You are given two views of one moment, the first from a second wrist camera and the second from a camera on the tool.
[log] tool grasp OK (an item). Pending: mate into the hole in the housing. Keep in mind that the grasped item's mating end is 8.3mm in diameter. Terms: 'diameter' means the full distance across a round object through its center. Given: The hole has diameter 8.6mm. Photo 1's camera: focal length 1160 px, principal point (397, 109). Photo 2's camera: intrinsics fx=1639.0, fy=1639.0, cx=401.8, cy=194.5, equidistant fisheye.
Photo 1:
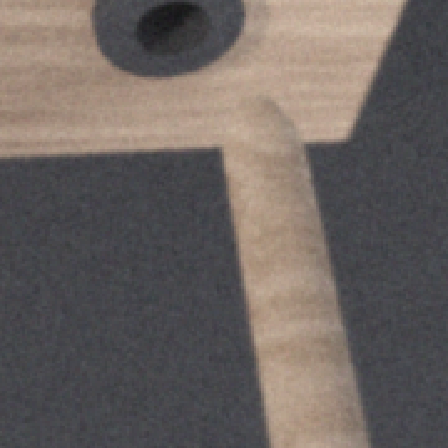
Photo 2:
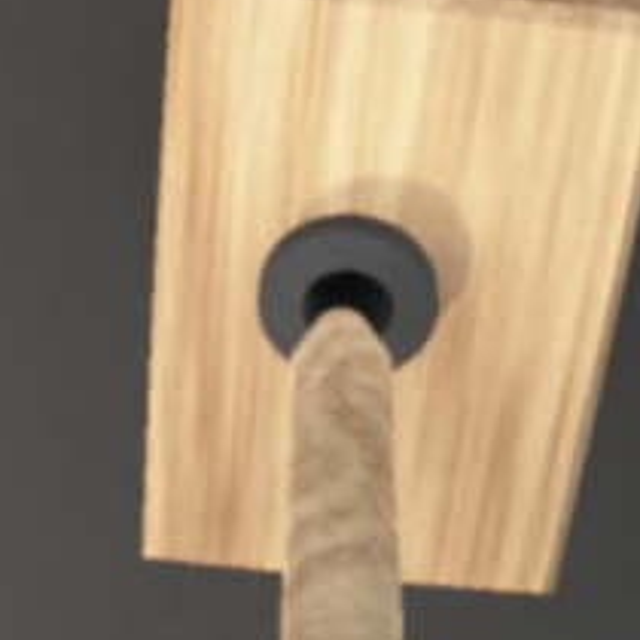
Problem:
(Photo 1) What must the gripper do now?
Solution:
Tilt the item's rear end 6° right, pivoting on its tip. Move the item 6 mm left and 2 mm towards the camera. Then push it straight in.
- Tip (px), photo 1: (255, 107)
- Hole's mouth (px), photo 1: (172, 29)
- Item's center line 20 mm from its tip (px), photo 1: (285, 264)
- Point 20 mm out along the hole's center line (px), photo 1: (212, 165)
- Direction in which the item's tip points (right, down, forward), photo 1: [-0.22, -0.77, 0.60]
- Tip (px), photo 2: (341, 329)
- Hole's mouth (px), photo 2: (347, 309)
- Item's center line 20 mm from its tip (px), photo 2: (341, 495)
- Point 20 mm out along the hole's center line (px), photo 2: (342, 438)
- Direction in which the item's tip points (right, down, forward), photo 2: [-0.03, -0.56, 0.83]
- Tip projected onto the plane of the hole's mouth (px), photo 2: (344, 251)
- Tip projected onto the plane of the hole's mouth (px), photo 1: (227, 23)
